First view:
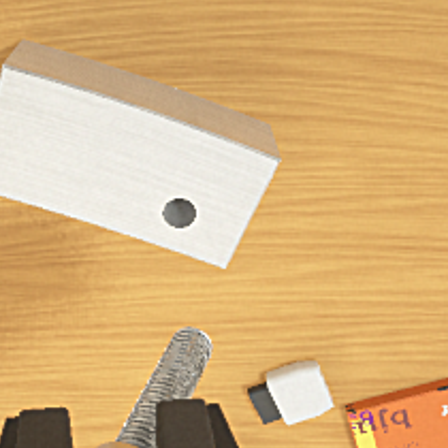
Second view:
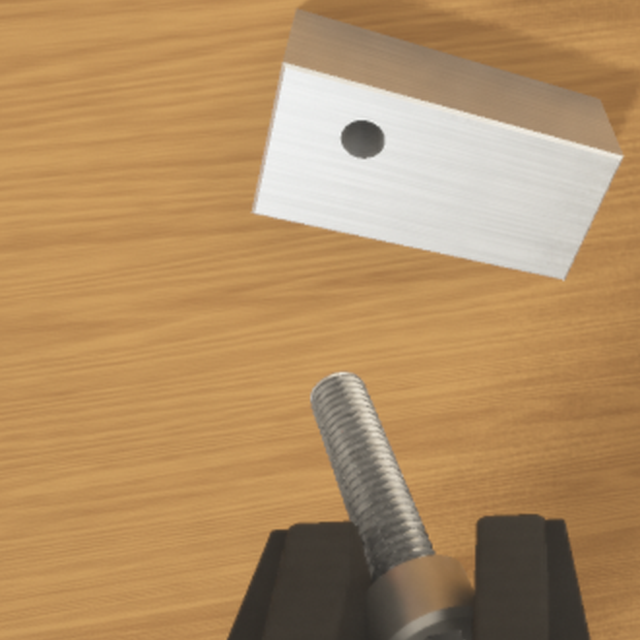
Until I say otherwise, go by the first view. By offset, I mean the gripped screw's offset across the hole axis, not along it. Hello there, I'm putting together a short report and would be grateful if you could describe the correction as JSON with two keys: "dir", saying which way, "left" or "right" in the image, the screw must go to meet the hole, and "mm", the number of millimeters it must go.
{"dir": "left", "mm": 2}
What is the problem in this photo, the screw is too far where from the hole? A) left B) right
B
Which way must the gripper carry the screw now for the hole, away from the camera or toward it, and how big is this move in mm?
Away from the camera, 5 mm.
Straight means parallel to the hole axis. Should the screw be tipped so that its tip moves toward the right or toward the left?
Its tip should move toward the left.
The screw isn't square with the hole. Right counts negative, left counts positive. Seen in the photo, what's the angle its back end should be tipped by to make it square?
-17.1°
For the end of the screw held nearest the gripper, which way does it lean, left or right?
left
